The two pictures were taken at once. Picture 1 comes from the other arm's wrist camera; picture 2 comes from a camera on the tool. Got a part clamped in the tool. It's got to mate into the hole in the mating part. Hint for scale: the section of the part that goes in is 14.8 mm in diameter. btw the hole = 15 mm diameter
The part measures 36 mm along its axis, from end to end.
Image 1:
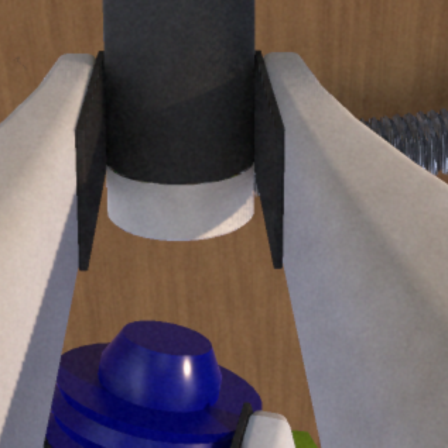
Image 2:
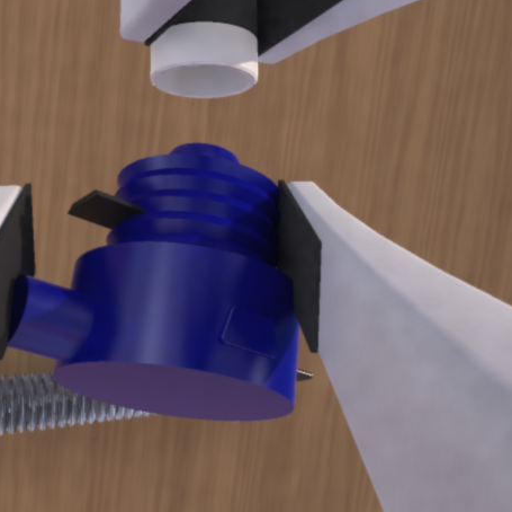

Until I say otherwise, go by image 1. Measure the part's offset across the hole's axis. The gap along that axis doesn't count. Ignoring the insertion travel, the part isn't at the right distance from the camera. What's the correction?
Move it farther from the camera.
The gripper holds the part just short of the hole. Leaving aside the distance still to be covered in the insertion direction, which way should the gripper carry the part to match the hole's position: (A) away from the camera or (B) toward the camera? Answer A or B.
A
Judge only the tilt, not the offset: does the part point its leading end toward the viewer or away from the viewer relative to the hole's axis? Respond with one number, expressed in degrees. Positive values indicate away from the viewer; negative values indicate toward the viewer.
9
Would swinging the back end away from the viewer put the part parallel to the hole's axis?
Yes
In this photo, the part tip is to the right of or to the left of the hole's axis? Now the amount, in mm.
2 mm left
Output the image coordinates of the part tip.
(167, 337)
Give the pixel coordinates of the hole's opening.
(180, 212)
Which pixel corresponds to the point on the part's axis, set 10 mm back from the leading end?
(151, 417)
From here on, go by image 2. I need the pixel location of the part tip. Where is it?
(204, 159)
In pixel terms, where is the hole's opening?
(203, 82)
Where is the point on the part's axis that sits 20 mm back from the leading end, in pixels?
(187, 280)
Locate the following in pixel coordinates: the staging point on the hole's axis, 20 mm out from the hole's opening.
(203, 200)
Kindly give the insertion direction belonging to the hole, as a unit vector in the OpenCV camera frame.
[0.01, -0.97, 0.23]
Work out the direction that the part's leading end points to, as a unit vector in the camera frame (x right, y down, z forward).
[0.13, -0.89, 0.44]
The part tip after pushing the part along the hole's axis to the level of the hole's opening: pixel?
(204, 72)
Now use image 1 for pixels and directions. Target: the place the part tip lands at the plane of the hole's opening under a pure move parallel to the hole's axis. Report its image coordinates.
(165, 226)
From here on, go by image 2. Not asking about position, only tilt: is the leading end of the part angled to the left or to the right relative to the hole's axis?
Right
